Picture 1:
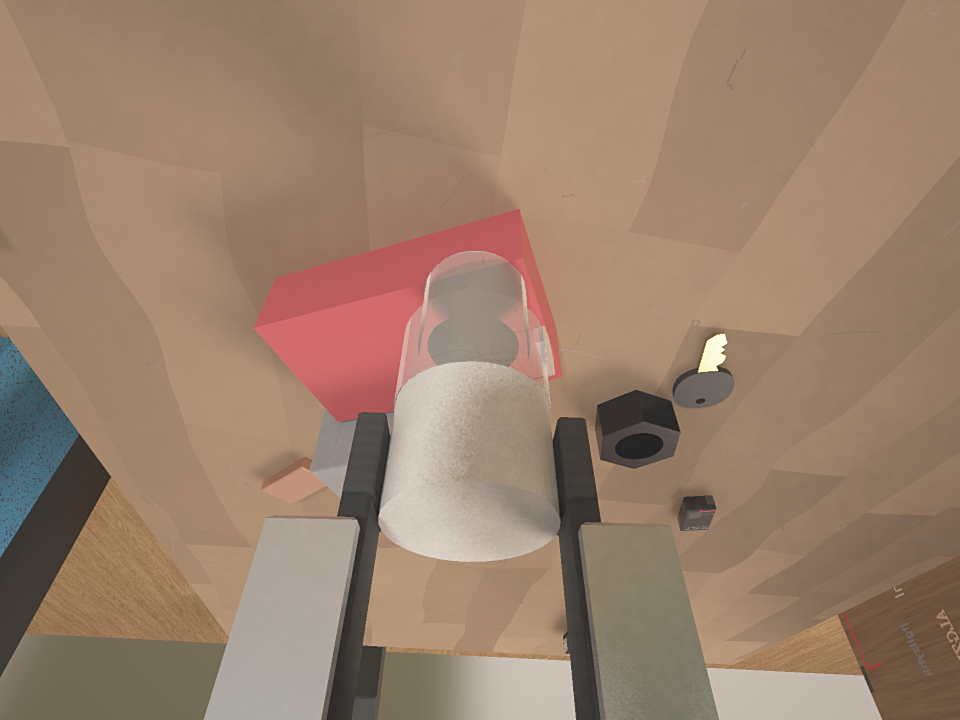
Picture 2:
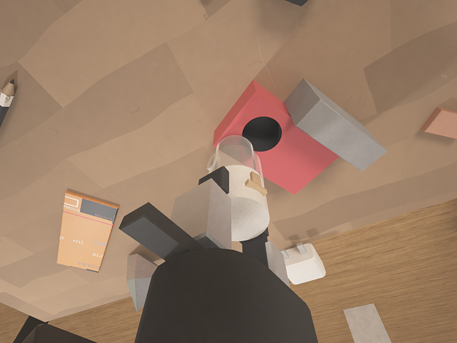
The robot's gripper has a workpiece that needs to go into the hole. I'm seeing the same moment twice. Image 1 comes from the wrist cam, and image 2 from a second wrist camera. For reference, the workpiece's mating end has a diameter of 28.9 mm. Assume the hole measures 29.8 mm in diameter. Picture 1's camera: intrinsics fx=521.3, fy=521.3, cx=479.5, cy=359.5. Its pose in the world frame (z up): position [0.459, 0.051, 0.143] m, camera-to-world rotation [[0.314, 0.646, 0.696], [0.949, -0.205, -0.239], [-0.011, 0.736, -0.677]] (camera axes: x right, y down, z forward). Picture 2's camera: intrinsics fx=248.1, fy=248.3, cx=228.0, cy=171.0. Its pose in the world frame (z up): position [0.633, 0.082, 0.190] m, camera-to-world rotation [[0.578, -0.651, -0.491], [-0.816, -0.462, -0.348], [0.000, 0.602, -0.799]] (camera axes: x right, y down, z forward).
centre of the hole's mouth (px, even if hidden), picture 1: (473, 348)
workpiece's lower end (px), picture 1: (475, 290)
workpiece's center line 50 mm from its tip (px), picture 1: (471, 433)
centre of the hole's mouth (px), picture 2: (261, 134)
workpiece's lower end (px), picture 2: (234, 150)
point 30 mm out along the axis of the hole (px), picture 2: (266, 157)
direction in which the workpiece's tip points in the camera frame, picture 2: [0.00, -0.60, 0.80]
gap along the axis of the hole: 0.2 mm
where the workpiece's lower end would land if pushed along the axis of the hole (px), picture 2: (234, 150)
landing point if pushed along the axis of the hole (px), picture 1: (475, 289)

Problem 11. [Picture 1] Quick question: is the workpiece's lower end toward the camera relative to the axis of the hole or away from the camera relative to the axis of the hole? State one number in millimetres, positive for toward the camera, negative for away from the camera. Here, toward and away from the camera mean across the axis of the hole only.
24.4

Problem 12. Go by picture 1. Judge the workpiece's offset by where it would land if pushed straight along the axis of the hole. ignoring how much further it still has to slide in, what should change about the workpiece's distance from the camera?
make it farther

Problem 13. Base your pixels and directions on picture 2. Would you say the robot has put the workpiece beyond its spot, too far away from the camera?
Yes

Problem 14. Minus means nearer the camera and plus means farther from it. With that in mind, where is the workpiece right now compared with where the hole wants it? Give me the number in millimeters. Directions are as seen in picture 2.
+10.5 mm
